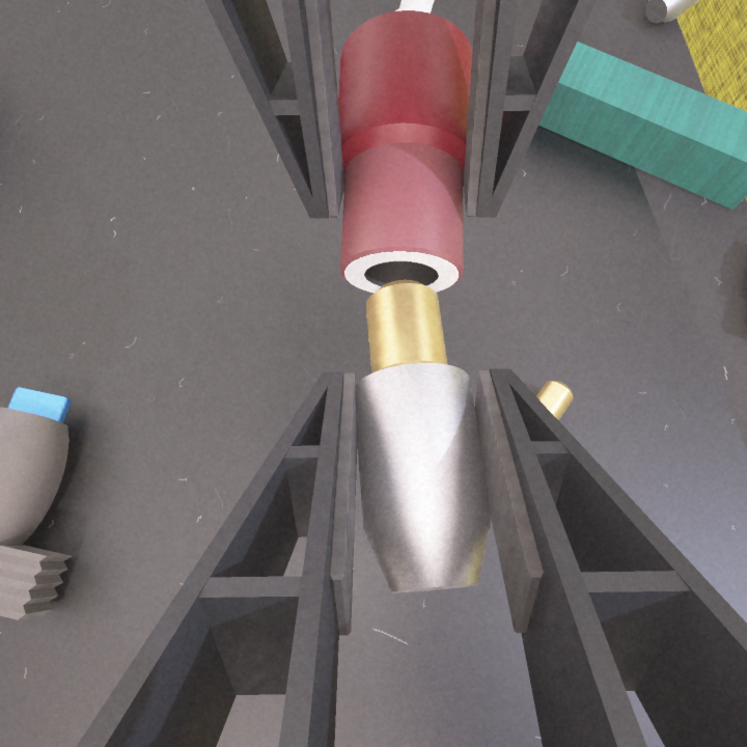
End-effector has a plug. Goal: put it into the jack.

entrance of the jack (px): [401, 275]
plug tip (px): [400, 293]
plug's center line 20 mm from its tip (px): [416, 431]
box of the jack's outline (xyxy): [364, 260, 438, 289]
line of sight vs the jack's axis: 68°
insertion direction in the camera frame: [0.03, -0.98, 0.21]
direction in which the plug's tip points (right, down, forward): [-0.08, -0.92, 0.39]
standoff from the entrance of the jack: 3 mm
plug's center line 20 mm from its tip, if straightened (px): [397, 437]
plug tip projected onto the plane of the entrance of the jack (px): [401, 276]

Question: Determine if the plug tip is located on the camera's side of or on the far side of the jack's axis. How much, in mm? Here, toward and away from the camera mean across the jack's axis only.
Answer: 0 mm

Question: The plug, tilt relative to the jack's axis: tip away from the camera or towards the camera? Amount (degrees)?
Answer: 10° away

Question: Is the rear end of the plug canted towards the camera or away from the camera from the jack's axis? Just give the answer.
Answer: towards

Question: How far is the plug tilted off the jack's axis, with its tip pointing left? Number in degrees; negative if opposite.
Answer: 7

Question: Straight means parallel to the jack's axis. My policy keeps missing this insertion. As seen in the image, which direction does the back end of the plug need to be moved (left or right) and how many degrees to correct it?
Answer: Left, 7 degrees
